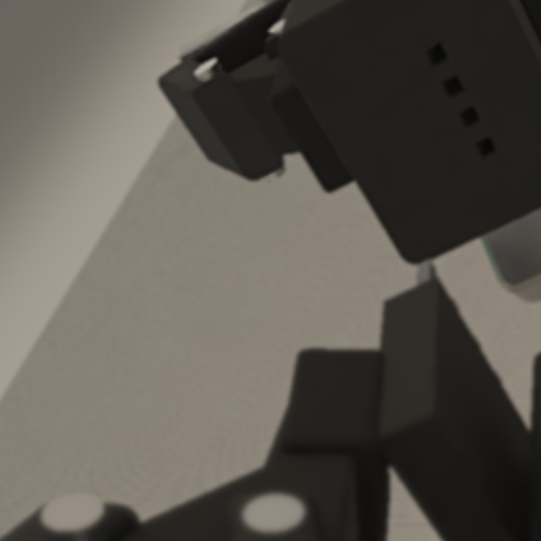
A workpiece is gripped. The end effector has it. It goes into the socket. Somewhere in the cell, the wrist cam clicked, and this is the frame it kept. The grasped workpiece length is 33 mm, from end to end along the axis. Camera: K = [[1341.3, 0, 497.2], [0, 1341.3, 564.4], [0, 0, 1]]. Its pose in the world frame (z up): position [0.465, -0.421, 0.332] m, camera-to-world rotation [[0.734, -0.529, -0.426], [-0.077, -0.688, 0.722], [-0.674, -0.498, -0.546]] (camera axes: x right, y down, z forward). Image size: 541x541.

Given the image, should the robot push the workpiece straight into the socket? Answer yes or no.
Yes. It's lined up and straight, so push it straight in.
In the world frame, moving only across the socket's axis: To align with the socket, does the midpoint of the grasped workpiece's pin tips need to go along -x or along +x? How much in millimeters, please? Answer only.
0 mm
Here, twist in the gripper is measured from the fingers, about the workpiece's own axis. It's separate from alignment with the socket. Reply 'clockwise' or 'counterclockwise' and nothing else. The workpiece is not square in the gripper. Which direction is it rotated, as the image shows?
counterclockwise
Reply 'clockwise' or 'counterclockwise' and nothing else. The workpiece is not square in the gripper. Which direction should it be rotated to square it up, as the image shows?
clockwise
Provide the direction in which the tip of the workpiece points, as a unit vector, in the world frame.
[0.00, 1.00, -0.08]
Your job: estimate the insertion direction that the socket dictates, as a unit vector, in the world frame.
[0.00, 1.00, -0.08]
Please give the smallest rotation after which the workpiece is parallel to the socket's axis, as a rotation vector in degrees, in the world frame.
[0, 0, 0]
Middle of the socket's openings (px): [461, 102]
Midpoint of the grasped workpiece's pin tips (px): [461, 324]
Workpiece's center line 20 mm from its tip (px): [461, 430]
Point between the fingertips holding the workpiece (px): [459, 426]
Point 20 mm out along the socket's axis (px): [461, 159]
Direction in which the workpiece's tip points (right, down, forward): [-0.02, -0.64, 0.76]
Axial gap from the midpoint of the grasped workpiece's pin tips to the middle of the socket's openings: 64 mm
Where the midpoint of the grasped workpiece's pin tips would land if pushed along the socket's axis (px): [461, 100]
